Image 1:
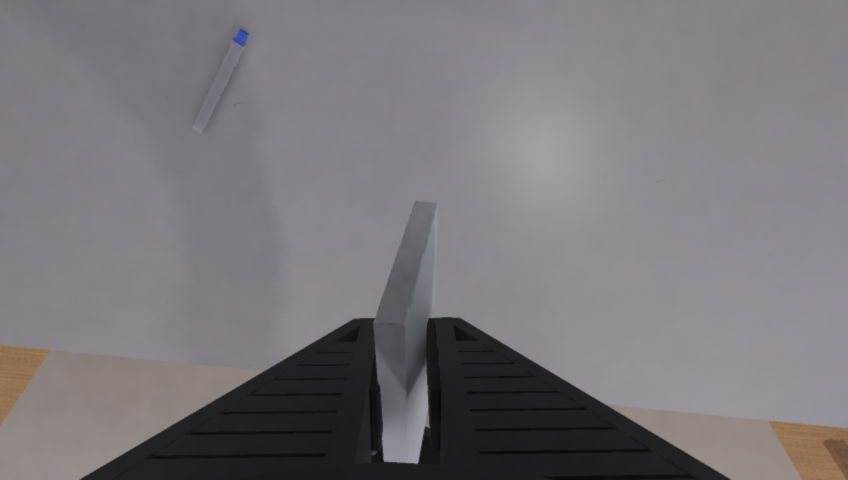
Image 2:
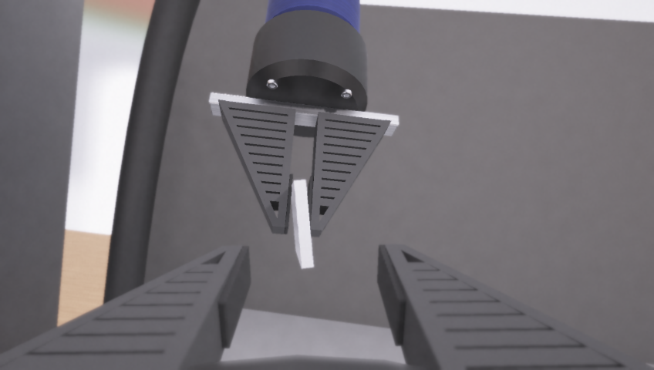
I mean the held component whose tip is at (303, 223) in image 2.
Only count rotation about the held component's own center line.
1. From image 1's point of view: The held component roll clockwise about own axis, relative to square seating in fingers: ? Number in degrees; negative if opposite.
+11
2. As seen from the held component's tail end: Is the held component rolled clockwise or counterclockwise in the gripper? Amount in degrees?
clockwise, 11°
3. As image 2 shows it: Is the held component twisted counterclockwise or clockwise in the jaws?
counterclockwise
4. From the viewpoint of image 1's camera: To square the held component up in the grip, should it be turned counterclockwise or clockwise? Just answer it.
counterclockwise
